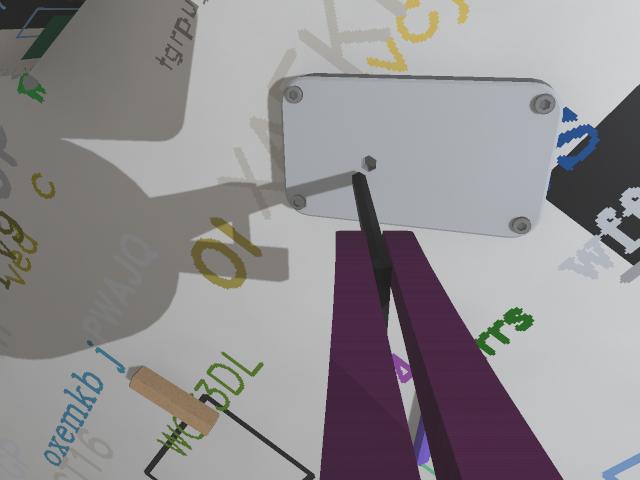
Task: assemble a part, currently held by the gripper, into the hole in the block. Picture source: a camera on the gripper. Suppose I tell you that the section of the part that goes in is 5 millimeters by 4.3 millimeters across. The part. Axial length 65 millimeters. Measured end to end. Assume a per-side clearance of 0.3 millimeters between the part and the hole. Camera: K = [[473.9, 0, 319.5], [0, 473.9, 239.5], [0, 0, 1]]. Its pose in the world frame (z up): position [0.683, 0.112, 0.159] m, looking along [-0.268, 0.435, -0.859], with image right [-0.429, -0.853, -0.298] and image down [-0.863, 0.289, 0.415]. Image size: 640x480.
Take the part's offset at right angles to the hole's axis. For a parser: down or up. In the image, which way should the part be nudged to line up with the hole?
up

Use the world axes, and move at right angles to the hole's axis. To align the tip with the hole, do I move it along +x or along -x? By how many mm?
+x, 3 mm

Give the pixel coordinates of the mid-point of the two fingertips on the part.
[372, 238]

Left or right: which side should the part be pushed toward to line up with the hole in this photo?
right

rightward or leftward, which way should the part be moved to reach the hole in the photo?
rightward

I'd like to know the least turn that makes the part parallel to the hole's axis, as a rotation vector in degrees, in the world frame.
[-16, 8, 0]

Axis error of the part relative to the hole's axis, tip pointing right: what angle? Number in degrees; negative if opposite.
-17

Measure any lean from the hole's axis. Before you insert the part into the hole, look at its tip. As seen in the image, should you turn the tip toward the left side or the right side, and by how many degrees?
The right side, 17 degrees

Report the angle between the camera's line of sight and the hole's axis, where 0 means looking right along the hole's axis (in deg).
20 degrees

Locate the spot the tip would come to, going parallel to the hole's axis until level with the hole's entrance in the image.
[360, 176]

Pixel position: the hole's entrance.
[368, 163]

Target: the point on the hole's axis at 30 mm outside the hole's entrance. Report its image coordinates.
[345, 194]

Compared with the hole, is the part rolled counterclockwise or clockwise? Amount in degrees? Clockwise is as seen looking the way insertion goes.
clockwise, 1 degree

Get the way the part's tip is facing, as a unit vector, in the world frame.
[0.13, 0.27, -0.95]

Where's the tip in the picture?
[358, 178]

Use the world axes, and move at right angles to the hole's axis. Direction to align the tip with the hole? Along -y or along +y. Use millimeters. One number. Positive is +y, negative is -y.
-5
